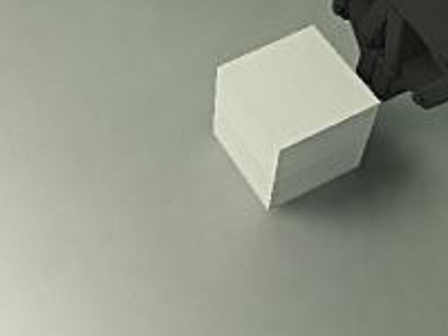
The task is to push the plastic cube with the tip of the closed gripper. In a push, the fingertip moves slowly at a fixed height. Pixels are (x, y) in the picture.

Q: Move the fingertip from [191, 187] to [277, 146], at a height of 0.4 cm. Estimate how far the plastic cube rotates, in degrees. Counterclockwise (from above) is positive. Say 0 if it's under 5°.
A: 0
